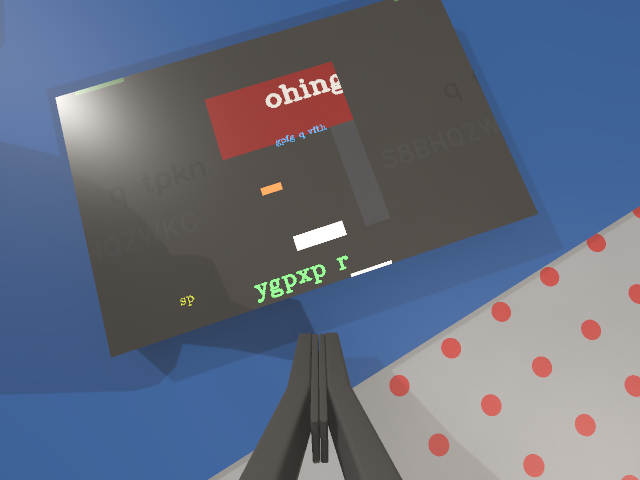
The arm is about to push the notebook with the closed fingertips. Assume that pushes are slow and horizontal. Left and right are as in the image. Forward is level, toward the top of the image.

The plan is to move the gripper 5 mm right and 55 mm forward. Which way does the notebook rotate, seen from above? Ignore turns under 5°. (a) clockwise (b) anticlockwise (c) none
b
